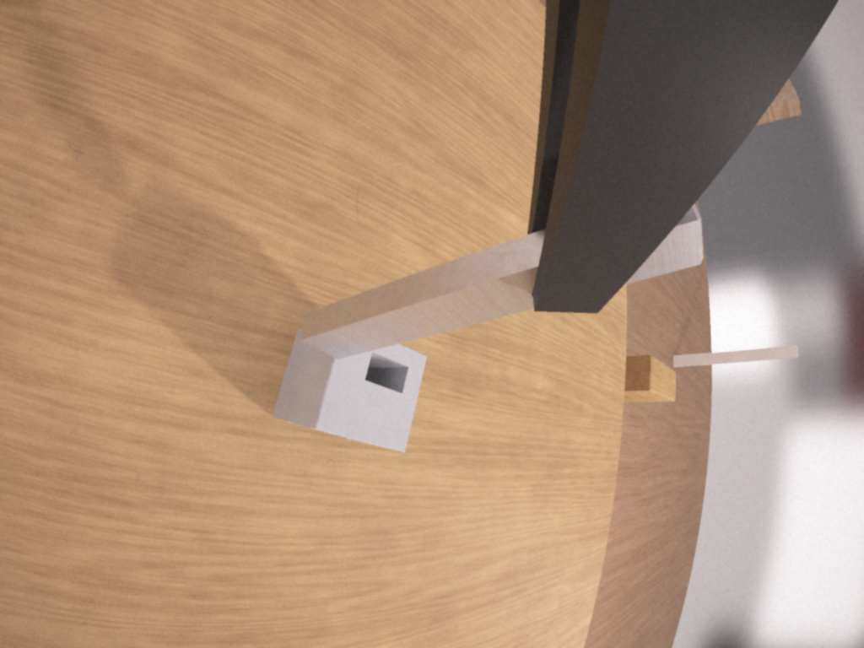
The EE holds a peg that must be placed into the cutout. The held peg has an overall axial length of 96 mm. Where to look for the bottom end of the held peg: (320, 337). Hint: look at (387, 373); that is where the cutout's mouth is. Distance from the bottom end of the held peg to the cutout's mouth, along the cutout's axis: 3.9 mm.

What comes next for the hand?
Swing the peg's rear end 8° toward the bottom of the picture and 18° to the near side, pivoting on its tip. Move the peg 12 mm toward the bottom of the picture and 25 mm to the far side. Then slide it straight in.

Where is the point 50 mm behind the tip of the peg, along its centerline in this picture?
(482, 287)

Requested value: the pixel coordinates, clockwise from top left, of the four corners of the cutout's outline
(372, 352), (408, 367), (402, 393), (364, 380)
